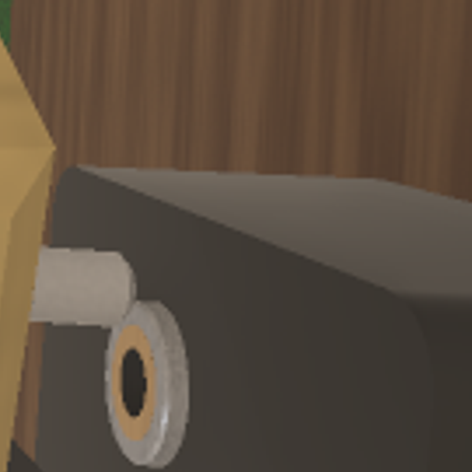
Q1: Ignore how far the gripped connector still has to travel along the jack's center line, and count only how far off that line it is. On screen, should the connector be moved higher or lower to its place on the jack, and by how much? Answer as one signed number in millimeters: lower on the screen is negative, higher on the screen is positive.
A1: -8.4 mm
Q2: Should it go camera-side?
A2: No.
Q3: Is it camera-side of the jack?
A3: Yes.
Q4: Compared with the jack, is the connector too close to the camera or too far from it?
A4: Too close
